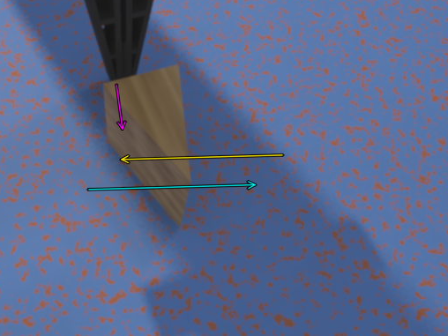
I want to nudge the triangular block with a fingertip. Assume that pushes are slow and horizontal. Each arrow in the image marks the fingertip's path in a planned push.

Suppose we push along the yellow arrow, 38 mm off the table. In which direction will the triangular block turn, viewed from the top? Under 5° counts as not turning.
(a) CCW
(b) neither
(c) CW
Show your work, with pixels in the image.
The push goes from (282, 155) to (121, 159).
In the image, it goes mostly left.
The center of mass is at (154, 137). Projected to the push's height, it's at (155, 115).
The push's line passes below the center of mass.
Pushing left, below the center of mass, turns it clockwise.
Answer: c
